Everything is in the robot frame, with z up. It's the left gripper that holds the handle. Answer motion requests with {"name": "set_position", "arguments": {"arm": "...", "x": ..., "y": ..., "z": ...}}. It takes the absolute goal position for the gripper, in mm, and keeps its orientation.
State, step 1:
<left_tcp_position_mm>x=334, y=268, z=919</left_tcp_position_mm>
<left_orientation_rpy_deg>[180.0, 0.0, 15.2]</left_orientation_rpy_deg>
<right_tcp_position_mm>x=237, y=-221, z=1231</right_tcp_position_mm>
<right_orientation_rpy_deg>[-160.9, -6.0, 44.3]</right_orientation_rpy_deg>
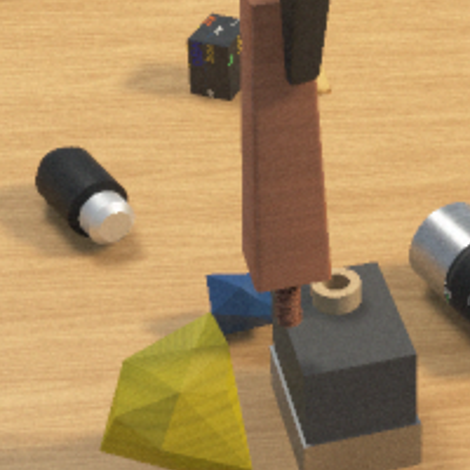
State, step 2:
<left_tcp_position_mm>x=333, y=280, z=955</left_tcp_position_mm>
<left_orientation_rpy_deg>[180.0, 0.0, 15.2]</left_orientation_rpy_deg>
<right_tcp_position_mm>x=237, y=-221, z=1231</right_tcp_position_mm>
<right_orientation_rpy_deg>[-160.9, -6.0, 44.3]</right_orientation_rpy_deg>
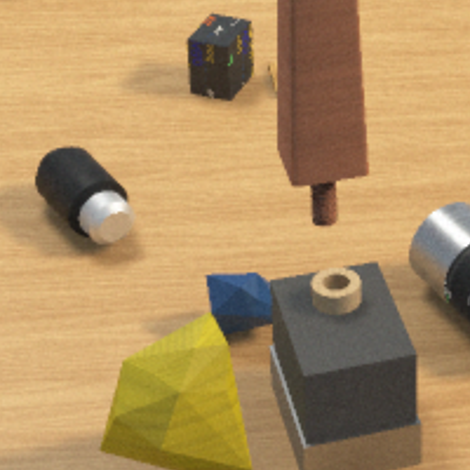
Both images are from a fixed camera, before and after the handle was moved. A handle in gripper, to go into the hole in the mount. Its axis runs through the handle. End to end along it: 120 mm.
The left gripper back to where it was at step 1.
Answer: {"name": "set_position", "arguments": {"arm": "left", "x": 334, "y": 268, "z": 919}}
